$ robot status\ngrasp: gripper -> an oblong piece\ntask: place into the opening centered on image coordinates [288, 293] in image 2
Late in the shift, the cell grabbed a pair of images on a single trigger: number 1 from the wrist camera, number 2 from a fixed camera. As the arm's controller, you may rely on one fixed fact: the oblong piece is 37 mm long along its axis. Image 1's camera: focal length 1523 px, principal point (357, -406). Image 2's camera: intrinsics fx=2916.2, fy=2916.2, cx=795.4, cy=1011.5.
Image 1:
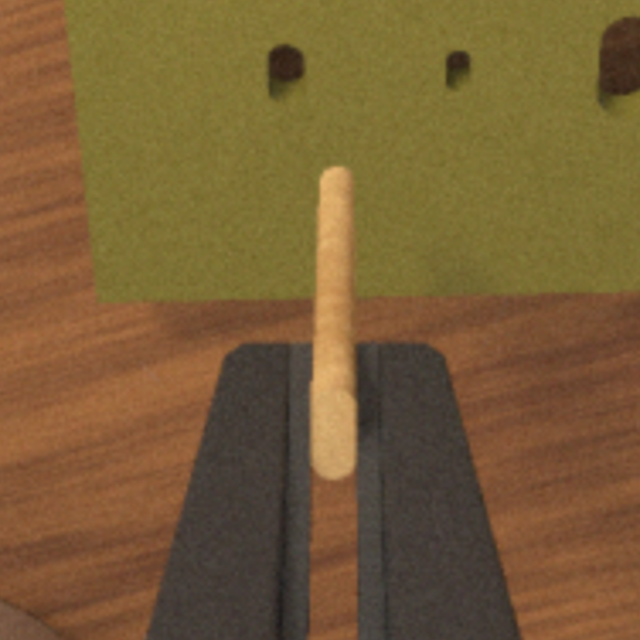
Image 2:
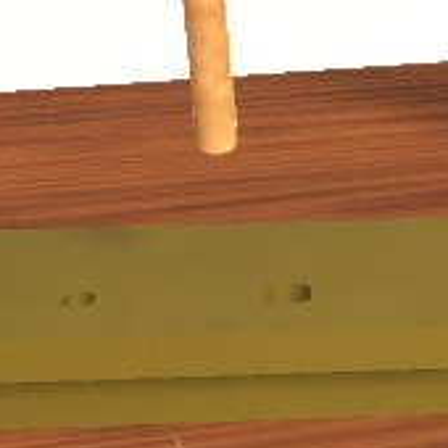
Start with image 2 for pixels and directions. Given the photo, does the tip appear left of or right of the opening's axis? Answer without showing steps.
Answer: Left
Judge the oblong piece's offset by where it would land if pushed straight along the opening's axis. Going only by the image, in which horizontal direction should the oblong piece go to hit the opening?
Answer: Rightward
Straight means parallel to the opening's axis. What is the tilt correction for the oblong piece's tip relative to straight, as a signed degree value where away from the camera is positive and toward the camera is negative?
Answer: -16.7°
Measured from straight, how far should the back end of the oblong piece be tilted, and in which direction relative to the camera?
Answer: 16.7°, away from the camera
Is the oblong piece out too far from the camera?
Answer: Yes
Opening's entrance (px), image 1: (286, 75)
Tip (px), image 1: (337, 202)
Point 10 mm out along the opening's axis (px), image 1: (283, 139)
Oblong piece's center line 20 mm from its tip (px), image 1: (335, 312)
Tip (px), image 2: (216, 134)
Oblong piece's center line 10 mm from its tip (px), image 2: (206, 30)
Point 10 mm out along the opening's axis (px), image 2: (280, 184)
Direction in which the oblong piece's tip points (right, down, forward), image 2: [-0.05, 0.73, 0.68]
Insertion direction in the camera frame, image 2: [0.00, 0.90, 0.44]
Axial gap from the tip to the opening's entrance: 13.7 mm
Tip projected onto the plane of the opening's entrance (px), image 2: (228, 283)
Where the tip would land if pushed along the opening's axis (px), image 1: (337, 110)
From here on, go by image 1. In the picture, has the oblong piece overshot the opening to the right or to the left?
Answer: It has overshot to the right.
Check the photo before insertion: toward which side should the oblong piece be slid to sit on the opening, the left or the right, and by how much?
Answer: The left, 5.8 mm
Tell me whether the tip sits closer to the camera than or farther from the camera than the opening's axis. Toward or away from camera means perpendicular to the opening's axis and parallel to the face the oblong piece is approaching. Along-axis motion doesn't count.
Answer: Farther
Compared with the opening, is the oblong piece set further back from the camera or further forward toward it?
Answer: Further back
